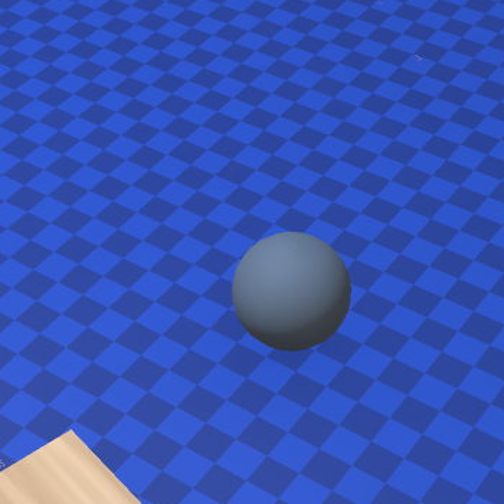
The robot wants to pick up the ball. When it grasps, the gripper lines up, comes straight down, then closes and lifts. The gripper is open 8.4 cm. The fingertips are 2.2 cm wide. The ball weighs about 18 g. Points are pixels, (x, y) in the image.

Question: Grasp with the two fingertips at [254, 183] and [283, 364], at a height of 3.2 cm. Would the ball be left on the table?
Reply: Yes
